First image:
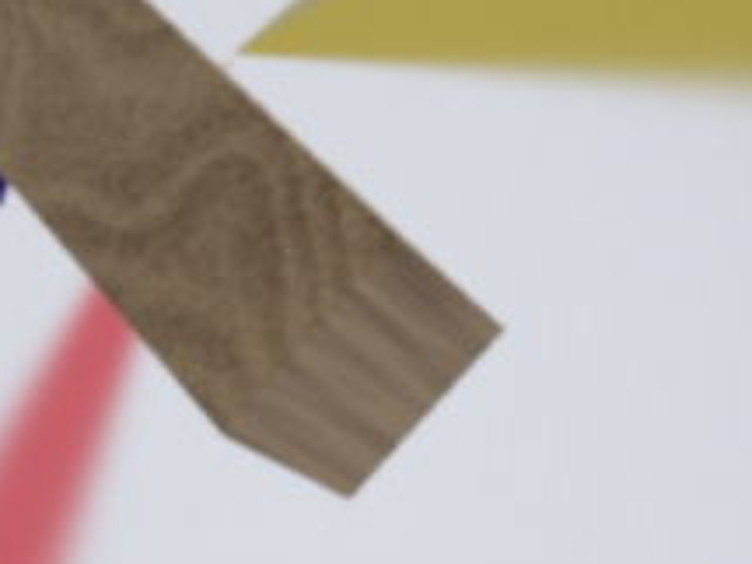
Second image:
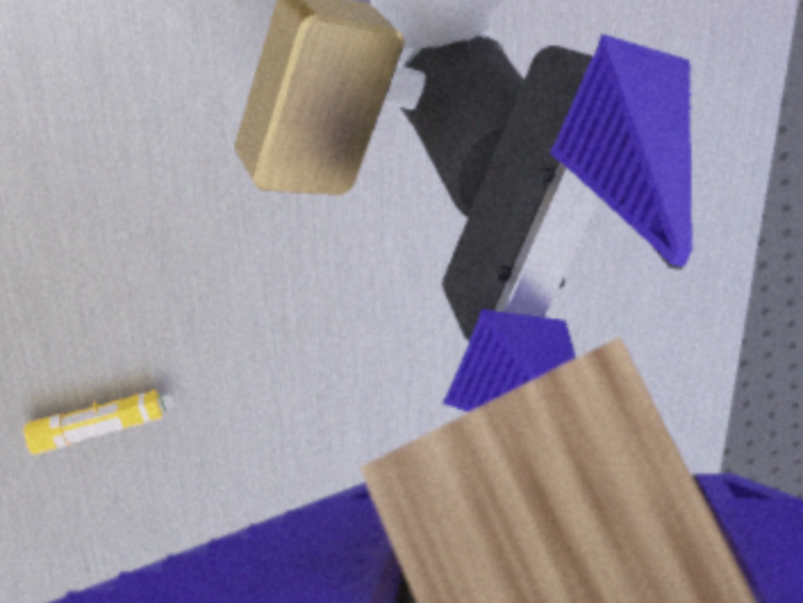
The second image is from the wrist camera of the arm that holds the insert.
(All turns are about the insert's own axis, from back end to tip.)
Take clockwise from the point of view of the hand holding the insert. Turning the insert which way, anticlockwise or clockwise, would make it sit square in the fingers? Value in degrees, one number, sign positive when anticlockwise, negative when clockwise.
-26

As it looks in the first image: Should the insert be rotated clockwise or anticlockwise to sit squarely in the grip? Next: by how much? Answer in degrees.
anticlockwise, 26 degrees

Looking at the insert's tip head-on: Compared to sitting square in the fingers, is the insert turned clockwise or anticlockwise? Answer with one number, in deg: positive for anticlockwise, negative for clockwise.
-26
